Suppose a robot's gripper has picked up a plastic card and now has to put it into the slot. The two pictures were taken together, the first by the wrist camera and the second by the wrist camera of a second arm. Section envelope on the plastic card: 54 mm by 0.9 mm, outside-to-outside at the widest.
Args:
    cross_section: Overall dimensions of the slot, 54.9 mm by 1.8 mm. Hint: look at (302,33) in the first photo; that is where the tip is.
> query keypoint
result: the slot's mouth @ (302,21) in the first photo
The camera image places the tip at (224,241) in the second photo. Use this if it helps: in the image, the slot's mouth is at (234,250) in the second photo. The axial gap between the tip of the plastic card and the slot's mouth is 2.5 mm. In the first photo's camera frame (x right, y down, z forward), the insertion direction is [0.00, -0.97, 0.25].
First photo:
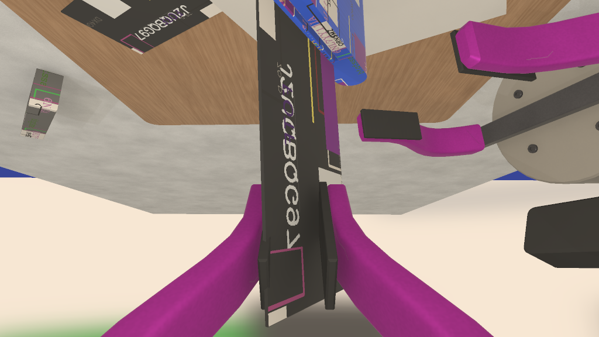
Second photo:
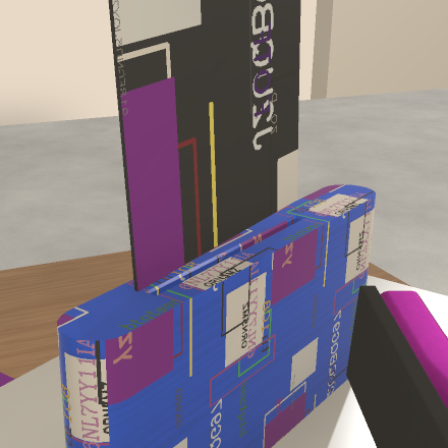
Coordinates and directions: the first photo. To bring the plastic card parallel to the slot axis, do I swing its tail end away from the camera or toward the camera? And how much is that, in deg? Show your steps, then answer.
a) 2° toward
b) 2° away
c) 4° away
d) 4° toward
If it were straight, the plastic card would be seen about 54° from end-on
It's seen about 58° from end-on
Its tail end leans 58 - 54 = 4° away from the camera, so its tip points toward the camera
Final answer: d
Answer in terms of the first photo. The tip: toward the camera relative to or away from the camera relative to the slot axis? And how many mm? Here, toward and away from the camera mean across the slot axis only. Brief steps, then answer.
The first photo: tip at (302,33), slot at (302,21)
The second photo: tip at (224,241), slot at (234,250)
Let g be the gap along the axis, d the offset away from the first photo's camera, and s the offset to the right in the first photo
s ≈ 0.0 mm
In the first photo it looks 3.5 mm out along the axis: 0.79 g + 0.62 d = 3.5
In the second photo it looks -2.2 mm across the axis (right is positive): -0.89 d + 0.45 s = -2.2
Solving: g = 2.5 mm, d = 2.5 mm
Final answer: Away, 2.5 mm
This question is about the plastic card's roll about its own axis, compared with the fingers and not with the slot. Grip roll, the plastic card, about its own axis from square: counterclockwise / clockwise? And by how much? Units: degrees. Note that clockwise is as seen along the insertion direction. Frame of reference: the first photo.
Counterclockwise, 28°
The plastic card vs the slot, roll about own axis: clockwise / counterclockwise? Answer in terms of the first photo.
Clockwise
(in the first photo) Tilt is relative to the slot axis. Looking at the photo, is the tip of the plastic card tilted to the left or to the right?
To the left.
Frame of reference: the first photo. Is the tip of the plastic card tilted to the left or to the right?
The tip is tilted to the left.
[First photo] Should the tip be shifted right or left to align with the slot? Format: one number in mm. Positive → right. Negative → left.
0.0
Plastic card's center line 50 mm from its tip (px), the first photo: (310,179)
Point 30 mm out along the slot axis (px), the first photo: (302,105)
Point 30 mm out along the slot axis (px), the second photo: (238,109)
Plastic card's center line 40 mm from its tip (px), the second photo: (219,48)
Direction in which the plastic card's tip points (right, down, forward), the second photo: [0.08, 0.89, 0.44]
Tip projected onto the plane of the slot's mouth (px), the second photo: (224,252)
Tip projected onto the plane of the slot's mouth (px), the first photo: (302,26)
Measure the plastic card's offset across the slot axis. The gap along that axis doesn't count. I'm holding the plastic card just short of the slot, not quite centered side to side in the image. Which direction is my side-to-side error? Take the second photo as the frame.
Leftward.
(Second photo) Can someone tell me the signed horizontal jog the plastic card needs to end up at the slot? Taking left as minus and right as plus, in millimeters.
+2.2 mm
